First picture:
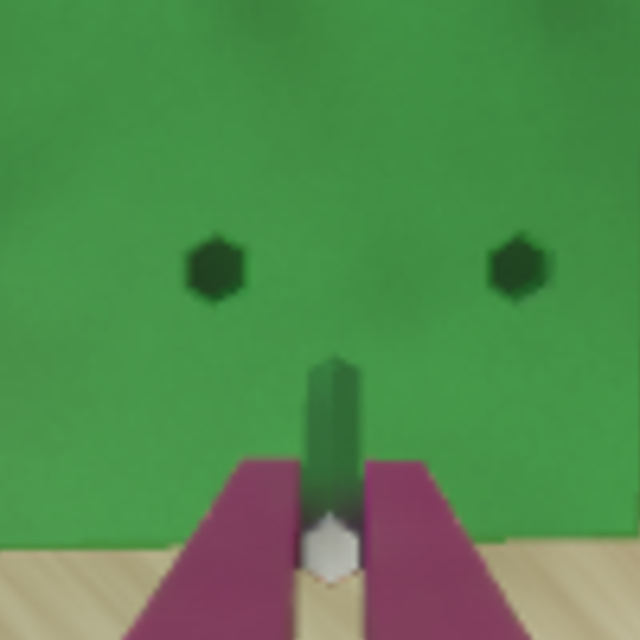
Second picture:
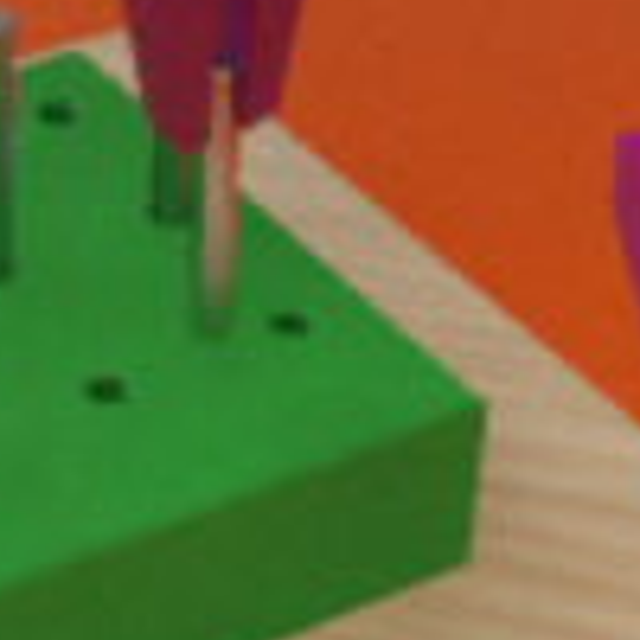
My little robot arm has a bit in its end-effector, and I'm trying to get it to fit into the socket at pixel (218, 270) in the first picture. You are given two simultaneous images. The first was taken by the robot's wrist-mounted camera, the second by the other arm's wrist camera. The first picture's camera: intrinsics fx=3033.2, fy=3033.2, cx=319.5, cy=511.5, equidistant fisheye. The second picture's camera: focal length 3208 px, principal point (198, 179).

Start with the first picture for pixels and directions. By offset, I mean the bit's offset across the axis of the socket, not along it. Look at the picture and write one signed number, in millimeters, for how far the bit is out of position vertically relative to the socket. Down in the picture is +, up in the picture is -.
+7 mm

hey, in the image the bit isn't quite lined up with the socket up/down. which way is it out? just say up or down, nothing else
down

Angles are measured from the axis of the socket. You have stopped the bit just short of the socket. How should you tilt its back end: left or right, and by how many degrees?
Right, 8°

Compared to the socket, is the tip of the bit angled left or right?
Right.

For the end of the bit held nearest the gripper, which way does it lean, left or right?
left

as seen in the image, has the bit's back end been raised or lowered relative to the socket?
it's been lowered.

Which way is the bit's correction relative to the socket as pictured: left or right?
Left

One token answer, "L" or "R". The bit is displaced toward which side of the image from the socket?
R

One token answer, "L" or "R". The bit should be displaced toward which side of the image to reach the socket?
L
